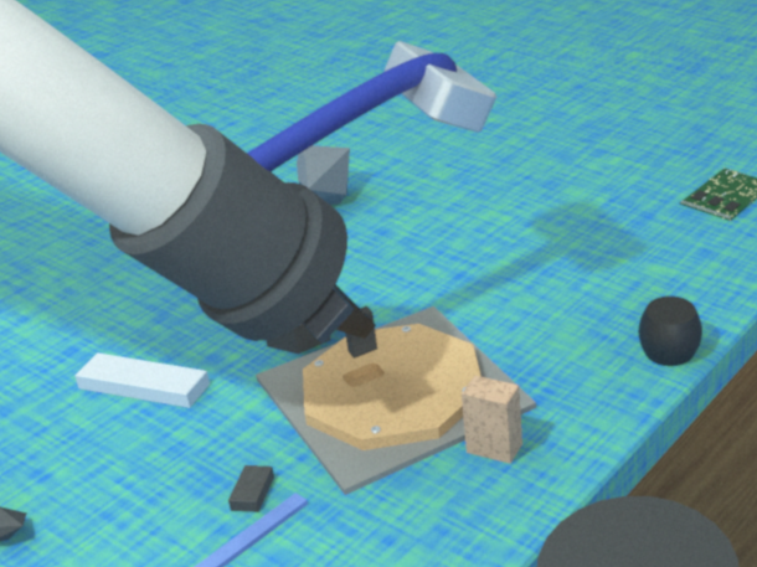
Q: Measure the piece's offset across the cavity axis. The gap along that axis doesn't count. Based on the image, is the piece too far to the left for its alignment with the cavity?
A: No
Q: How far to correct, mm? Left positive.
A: 1.6 mm
